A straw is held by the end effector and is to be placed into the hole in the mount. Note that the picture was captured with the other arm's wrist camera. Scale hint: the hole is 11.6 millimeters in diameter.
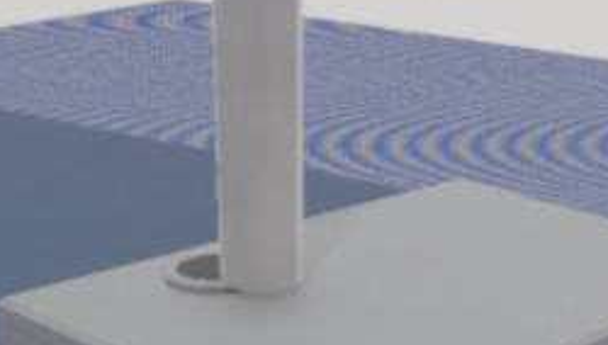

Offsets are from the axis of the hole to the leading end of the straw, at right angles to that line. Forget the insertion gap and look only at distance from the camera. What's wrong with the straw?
Too close to the camera.
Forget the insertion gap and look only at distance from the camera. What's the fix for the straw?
Move it away from the camera.
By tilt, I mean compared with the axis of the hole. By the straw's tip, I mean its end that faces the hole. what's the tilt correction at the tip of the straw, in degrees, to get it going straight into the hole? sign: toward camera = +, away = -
+5.7°
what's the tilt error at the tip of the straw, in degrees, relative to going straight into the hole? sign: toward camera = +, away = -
-5.7°
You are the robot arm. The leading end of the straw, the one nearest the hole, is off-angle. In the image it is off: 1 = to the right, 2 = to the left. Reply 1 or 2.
2
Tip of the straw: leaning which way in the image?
Left
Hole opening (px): [219, 266]
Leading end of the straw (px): [261, 275]
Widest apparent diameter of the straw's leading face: 82 px
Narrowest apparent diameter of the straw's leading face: 33 px
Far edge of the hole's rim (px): [219, 253]
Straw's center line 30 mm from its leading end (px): [258, 54]
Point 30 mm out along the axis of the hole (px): [199, 44]
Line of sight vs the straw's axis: 65.6°
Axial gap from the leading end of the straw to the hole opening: 1 mm
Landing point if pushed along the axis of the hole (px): [262, 280]
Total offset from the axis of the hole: 9 mm
